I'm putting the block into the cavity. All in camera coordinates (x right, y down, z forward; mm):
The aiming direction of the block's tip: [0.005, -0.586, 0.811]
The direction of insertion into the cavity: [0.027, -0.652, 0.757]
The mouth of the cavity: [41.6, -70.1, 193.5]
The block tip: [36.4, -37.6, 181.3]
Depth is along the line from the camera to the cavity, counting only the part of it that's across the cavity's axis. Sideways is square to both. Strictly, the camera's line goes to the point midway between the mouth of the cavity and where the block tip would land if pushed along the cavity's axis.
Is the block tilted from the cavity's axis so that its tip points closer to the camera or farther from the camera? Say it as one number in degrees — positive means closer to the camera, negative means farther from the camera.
-4

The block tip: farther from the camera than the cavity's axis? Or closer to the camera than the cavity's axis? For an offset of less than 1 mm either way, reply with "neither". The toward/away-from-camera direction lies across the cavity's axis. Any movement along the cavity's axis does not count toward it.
farther

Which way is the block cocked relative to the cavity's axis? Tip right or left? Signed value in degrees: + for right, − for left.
-3

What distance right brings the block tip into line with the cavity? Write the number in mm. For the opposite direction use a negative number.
10.5
